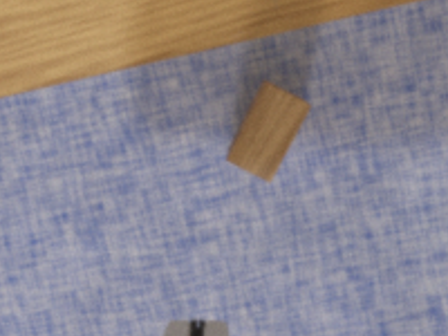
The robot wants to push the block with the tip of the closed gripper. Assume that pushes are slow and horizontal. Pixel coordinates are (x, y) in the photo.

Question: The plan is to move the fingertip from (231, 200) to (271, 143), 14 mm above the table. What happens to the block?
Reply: It slides, and turns counterclockwise by about 25° (seen from above).
